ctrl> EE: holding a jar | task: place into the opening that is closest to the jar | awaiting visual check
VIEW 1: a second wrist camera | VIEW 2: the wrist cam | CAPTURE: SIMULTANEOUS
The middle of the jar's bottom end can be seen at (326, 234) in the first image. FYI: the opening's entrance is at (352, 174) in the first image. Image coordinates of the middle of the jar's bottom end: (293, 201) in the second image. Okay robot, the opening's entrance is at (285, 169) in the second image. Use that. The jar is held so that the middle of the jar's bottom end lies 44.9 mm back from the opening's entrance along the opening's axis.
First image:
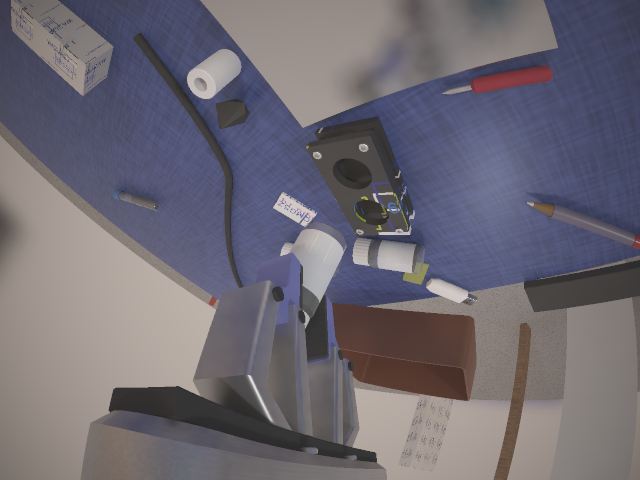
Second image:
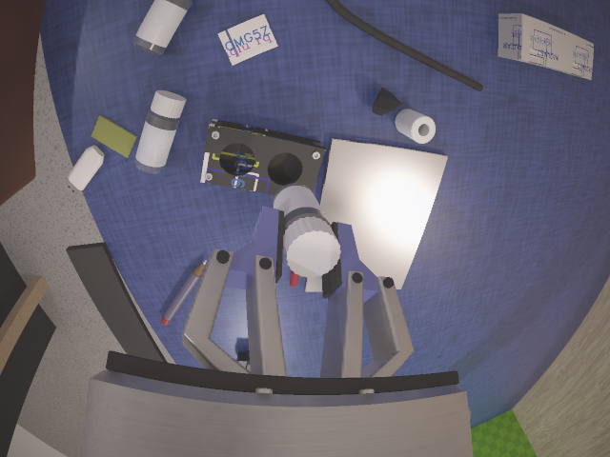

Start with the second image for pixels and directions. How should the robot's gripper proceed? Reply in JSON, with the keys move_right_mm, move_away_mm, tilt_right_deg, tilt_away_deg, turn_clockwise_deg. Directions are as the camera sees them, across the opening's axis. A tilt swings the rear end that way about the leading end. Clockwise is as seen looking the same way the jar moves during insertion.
{"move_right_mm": -0.1, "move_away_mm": -1.5, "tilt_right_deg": -3, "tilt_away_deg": 3, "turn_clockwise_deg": 0}
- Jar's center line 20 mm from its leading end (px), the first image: (308, 268)
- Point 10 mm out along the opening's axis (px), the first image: (346, 186)
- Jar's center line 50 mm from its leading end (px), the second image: (312, 251)
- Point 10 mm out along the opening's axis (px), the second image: (286, 174)
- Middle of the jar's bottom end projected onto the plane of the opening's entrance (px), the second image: (285, 171)
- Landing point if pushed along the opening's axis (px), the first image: (353, 173)
